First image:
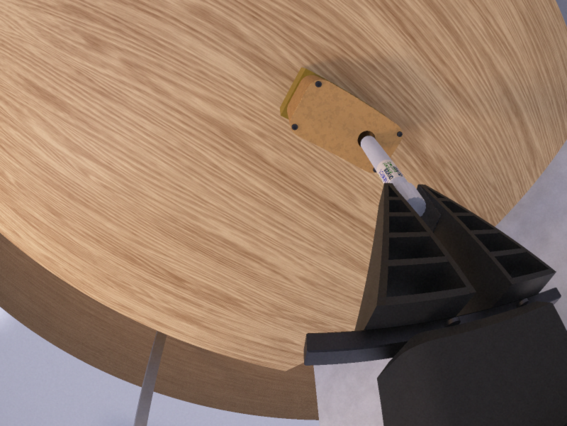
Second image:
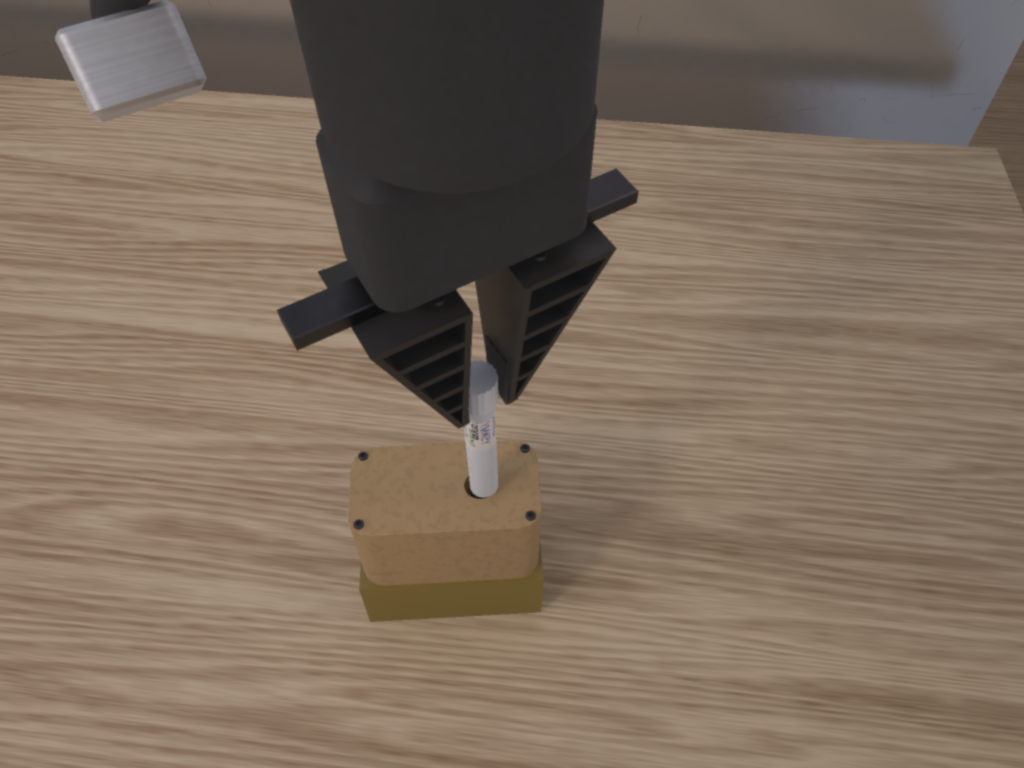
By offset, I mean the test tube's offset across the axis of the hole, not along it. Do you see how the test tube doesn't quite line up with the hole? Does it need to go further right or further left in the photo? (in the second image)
It needs to go further left.
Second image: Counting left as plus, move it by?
2 mm
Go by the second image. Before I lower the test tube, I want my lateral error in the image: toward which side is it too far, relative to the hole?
The right.
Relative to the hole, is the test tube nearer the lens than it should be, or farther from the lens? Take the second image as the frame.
Nearer
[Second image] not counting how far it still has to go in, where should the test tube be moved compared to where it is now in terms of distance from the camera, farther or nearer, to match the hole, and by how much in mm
farther, 1 mm
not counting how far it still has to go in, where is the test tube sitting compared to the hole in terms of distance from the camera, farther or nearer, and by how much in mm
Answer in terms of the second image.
nearer, 1 mm
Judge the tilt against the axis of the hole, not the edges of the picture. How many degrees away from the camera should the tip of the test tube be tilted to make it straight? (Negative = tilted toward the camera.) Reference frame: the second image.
-4°
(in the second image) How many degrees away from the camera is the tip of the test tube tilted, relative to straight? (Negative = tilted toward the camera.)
4°
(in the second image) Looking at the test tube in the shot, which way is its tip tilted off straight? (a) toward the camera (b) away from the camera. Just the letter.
b
